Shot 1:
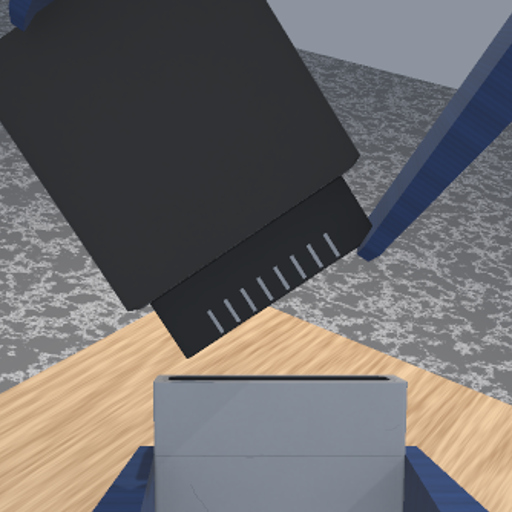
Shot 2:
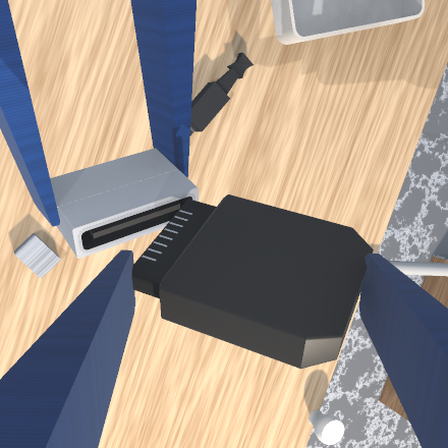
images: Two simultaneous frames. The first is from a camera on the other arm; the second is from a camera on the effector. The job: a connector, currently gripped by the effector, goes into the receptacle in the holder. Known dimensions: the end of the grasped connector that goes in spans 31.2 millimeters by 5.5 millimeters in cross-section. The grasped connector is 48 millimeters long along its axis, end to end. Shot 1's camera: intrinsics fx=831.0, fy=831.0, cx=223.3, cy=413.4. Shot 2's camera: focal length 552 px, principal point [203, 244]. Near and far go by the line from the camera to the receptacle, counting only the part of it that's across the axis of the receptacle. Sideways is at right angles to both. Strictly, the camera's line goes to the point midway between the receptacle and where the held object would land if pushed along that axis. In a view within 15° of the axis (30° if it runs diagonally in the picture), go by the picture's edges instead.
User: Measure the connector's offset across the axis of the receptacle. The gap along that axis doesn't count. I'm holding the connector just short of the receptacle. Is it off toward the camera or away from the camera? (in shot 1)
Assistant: It's off toward the camera.

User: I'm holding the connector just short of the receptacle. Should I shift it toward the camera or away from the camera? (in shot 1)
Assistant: I should shift it away from the camera.

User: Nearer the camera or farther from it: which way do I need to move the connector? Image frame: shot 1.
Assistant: Farther from it.

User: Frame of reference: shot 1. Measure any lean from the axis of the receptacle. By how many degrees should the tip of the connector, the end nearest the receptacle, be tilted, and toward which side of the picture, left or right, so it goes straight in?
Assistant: 33° to the left

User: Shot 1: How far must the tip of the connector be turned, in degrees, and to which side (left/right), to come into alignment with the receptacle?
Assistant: 33 degrees, left

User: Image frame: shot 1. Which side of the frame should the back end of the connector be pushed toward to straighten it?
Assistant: Right

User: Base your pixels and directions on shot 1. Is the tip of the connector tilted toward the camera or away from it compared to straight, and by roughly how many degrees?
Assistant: Away from the camera, 3°

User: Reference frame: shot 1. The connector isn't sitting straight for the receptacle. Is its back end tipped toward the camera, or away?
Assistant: Toward

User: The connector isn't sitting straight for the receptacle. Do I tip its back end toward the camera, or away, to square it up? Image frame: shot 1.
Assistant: Away
